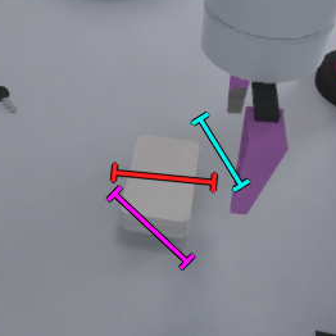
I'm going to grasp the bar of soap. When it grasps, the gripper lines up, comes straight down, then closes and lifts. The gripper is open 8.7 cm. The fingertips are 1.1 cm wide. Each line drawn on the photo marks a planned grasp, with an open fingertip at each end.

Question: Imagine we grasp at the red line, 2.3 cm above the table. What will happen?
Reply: It's held firmly, and lifts cleanly.
